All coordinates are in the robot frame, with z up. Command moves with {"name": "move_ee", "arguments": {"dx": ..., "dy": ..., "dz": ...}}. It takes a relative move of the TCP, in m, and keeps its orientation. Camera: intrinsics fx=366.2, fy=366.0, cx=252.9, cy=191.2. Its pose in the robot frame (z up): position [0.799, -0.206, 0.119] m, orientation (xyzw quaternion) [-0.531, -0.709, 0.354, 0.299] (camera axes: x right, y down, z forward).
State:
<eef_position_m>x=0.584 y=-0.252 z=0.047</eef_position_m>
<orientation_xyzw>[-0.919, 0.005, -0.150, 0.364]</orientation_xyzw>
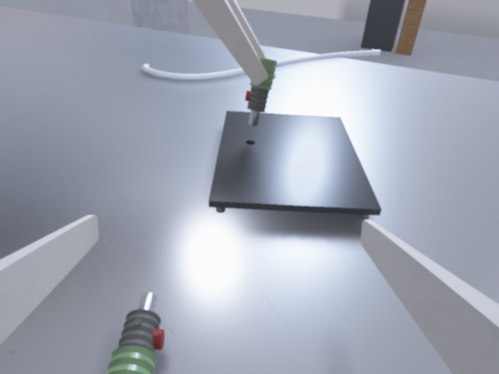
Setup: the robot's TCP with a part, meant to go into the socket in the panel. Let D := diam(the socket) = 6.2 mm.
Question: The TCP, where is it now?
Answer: x=0.584 y=-0.252 z=0.047

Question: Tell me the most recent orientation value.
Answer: [-0.919, 0.005, -0.150, 0.364]
